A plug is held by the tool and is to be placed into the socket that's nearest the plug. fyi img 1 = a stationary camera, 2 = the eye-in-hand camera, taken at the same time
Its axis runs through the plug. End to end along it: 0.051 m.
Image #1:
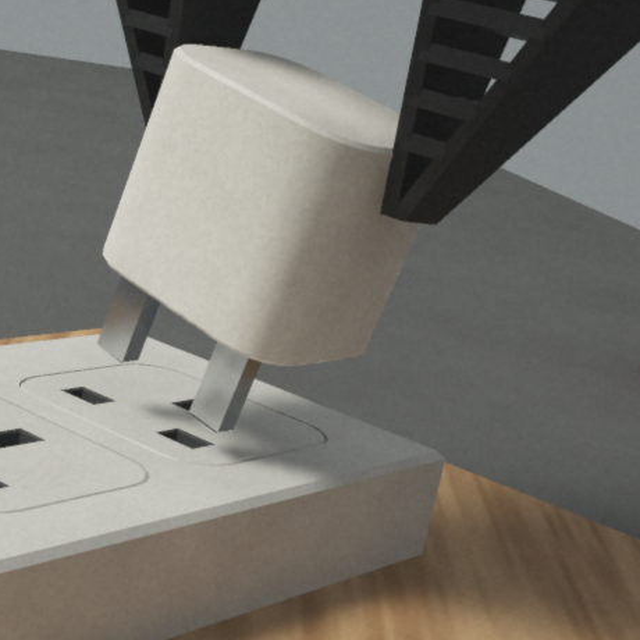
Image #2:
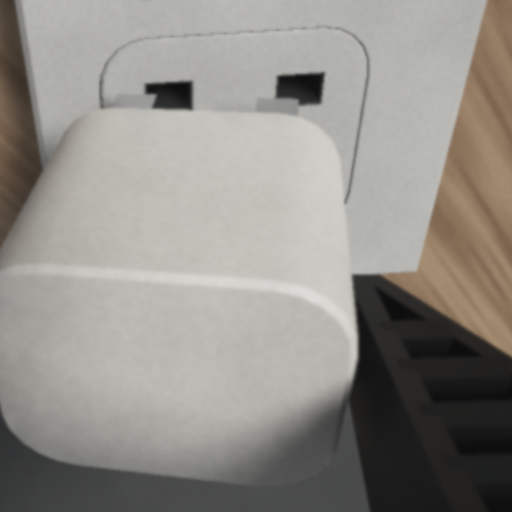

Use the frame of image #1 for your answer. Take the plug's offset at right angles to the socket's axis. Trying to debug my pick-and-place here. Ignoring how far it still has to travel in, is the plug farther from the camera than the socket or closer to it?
Closer
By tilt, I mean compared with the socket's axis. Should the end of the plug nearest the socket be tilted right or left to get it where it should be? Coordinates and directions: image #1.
right
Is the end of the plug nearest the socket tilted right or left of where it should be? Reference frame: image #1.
left
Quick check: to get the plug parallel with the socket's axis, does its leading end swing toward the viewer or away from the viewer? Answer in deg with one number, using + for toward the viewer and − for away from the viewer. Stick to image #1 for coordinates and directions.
7
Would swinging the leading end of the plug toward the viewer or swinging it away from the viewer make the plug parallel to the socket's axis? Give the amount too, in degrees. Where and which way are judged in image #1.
toward, 7°
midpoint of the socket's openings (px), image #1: (172,409)
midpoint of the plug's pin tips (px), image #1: (199,382)
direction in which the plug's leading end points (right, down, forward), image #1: [-0.30, 0.86, 0.43]
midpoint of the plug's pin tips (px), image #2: (205,159)
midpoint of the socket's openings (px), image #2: (232,144)
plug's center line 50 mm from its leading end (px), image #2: (159,386)
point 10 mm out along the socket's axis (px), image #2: (241,173)
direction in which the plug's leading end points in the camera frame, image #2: [0.17, -0.63, 0.76]
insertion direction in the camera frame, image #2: [-0.05, -0.62, 0.78]
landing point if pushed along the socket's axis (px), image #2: (201,140)
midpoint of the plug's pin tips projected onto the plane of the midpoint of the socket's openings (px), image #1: (191,421)
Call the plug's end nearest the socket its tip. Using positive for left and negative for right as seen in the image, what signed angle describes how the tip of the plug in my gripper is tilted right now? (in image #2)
-12°
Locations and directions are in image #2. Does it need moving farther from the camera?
Yes.
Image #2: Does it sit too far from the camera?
No.
